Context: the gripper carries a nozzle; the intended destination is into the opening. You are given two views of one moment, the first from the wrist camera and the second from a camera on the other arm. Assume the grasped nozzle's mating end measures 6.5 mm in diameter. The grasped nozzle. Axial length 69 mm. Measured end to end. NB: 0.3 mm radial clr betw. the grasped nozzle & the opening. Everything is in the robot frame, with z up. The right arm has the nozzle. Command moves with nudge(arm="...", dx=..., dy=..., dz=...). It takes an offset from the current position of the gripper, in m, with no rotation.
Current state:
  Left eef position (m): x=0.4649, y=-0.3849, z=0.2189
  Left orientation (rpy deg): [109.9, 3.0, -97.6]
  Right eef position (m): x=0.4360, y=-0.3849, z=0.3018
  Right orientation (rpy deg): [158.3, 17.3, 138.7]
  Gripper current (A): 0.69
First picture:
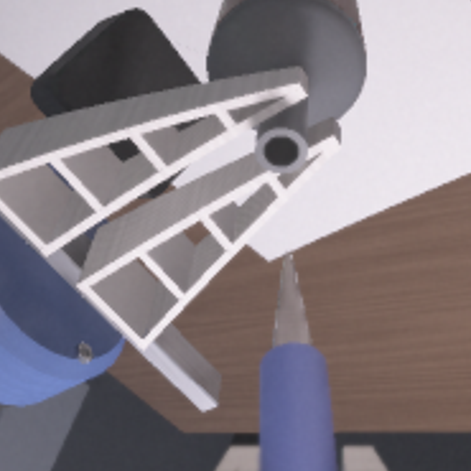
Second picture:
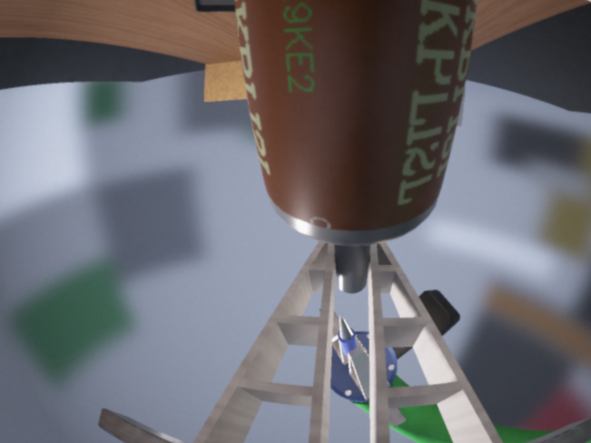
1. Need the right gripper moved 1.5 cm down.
nudge(arm="right", dx=0.0000, dy=0.0000, dz=-0.0150)
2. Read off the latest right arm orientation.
[158.3, 17.3, 138.7]
